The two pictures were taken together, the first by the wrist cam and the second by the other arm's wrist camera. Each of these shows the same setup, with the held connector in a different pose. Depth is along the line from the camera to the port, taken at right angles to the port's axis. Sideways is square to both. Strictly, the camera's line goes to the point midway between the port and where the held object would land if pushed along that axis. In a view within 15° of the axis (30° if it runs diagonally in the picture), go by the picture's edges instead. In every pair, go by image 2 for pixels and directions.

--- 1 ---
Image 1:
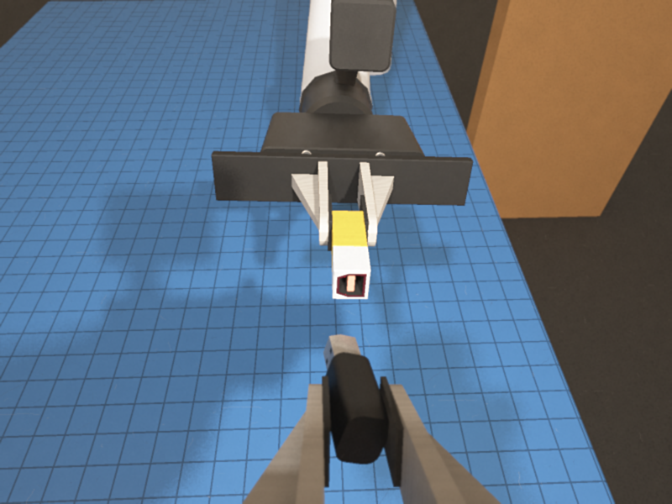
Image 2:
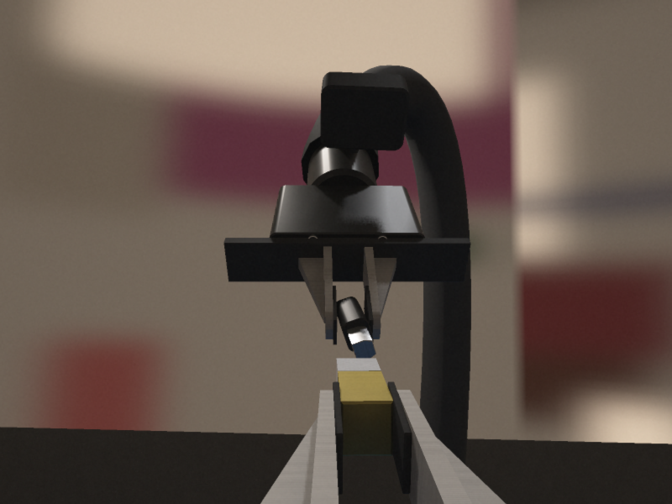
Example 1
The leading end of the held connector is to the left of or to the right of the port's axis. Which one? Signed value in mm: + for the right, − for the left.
5.1

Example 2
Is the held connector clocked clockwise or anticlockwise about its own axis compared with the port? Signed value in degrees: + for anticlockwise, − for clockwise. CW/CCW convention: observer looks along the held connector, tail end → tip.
-18

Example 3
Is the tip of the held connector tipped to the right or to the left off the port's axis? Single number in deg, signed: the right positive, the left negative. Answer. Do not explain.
3

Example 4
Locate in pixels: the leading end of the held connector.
(364, 350)

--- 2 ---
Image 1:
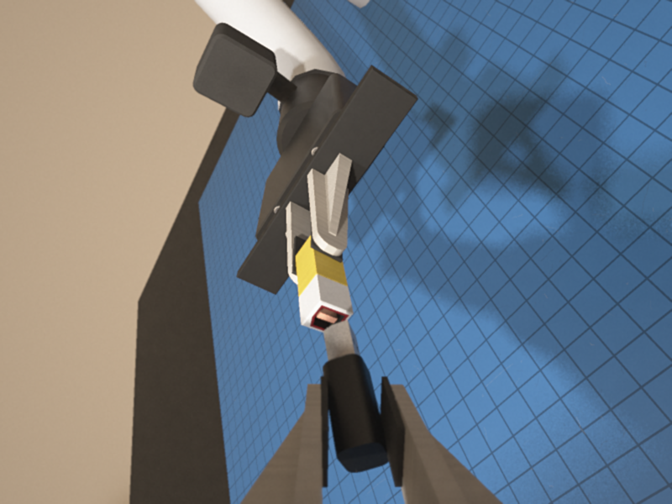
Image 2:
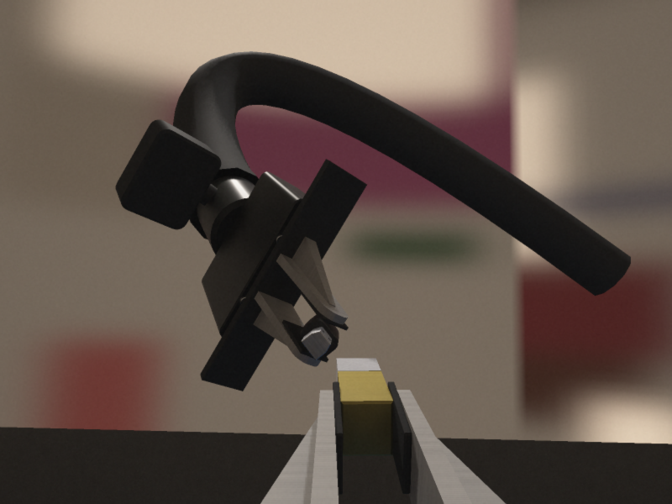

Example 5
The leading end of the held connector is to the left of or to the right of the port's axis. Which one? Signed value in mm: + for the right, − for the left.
-11.4

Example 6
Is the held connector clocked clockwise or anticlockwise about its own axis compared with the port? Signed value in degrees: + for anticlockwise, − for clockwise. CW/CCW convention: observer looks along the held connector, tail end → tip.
-38

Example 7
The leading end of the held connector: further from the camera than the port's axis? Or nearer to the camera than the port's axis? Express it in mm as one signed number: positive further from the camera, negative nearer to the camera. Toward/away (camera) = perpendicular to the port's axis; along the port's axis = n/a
-7.0

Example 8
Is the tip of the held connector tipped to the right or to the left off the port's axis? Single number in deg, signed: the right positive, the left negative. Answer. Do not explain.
-2

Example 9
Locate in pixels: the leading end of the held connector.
(316, 344)

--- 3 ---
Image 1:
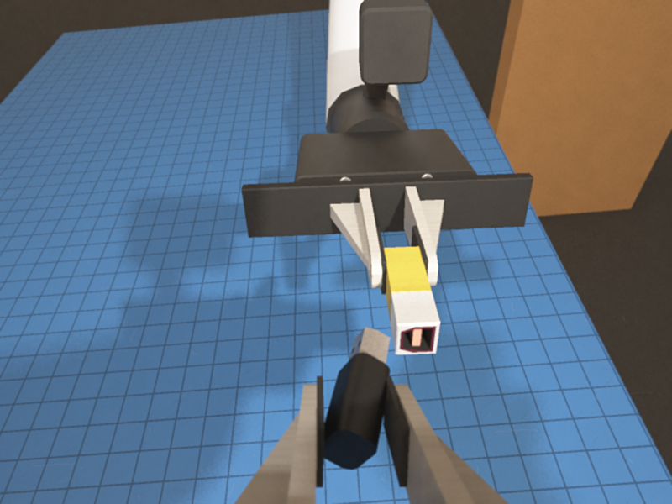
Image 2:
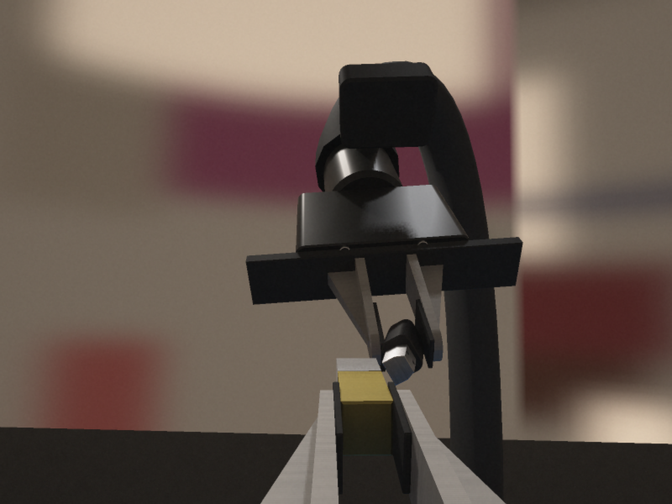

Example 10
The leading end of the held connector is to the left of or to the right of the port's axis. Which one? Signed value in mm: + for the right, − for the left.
13.0

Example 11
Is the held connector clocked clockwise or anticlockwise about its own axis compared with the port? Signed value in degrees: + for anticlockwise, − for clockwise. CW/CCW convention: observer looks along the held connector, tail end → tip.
-31

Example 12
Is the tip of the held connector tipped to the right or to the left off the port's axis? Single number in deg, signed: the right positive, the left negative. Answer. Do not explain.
-14

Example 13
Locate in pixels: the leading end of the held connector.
(399, 369)

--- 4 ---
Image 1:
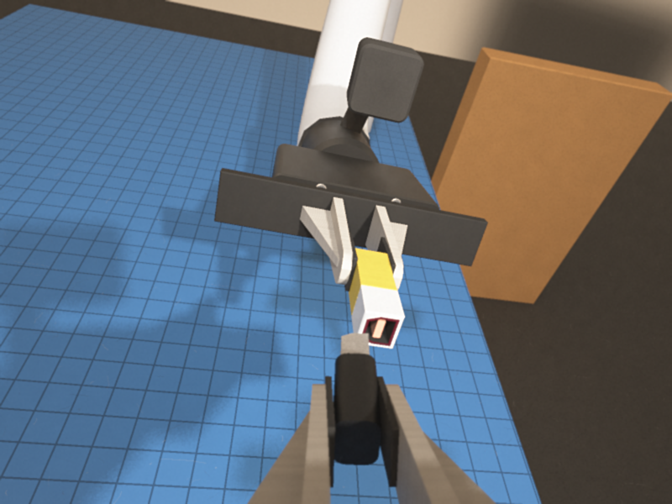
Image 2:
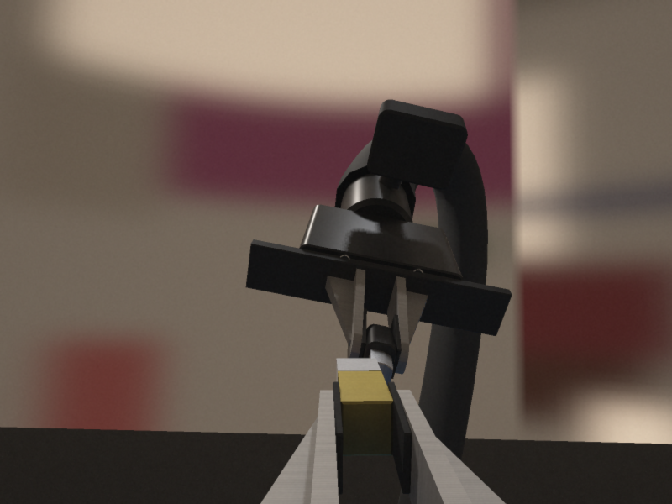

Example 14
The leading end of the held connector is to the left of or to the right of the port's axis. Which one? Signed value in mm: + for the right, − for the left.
7.2

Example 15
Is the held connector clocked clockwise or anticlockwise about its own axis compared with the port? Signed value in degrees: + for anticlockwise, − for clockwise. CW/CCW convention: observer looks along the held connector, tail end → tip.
11

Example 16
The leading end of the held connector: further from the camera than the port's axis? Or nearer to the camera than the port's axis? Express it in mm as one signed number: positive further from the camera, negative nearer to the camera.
3.3

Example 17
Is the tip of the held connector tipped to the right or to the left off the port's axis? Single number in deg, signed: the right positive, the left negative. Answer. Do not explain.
-6

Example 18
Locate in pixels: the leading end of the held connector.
(379, 375)

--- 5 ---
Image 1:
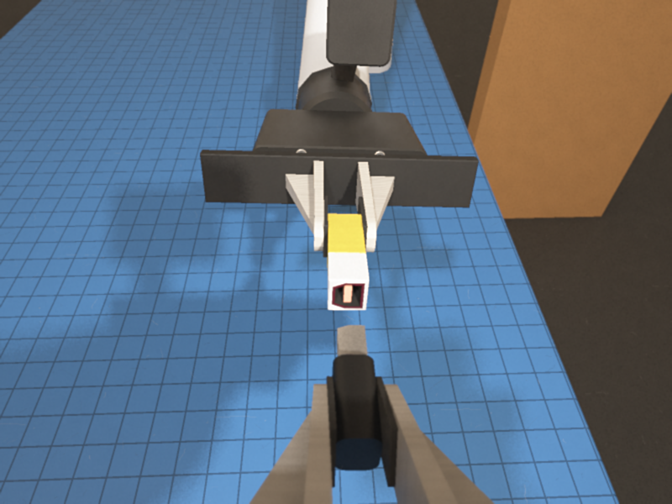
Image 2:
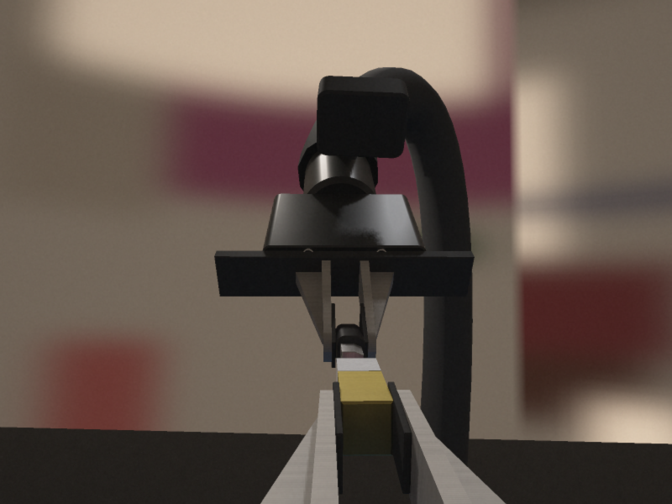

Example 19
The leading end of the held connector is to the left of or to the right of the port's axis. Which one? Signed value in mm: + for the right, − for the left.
0.0

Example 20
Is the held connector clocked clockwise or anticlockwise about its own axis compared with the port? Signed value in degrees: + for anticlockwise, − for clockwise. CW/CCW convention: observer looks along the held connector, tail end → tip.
0

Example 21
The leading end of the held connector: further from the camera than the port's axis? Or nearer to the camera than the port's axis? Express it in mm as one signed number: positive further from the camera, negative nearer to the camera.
0.0

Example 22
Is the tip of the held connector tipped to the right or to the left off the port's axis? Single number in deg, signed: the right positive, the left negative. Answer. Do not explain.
0

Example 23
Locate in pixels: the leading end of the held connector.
(352, 363)

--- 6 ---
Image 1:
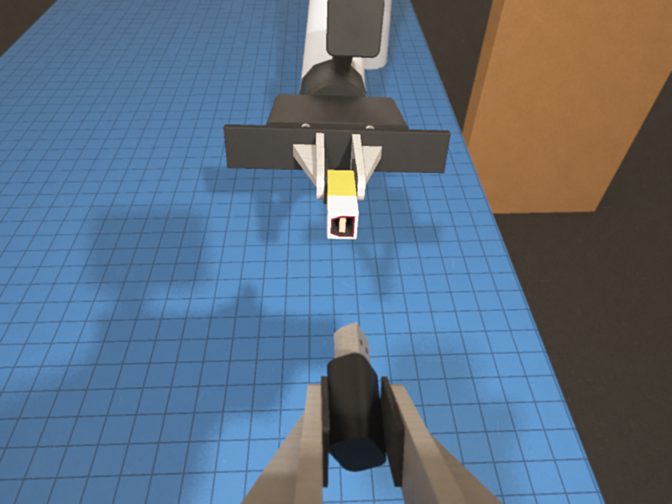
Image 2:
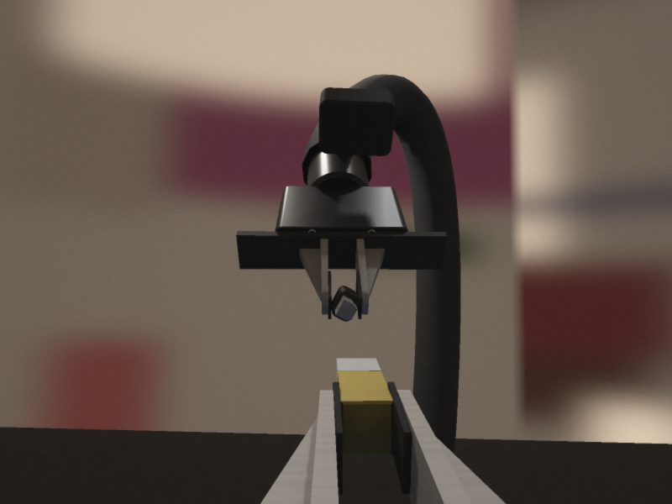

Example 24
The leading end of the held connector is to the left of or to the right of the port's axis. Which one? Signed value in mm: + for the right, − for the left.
2.7

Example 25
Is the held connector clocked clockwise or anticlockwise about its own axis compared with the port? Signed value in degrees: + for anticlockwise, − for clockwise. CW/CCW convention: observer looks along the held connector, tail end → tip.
28

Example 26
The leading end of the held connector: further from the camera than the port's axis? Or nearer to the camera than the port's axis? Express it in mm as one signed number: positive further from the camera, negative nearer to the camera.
-8.7

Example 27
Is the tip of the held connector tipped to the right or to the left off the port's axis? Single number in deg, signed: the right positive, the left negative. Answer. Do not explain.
0

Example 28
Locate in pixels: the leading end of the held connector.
(347, 310)
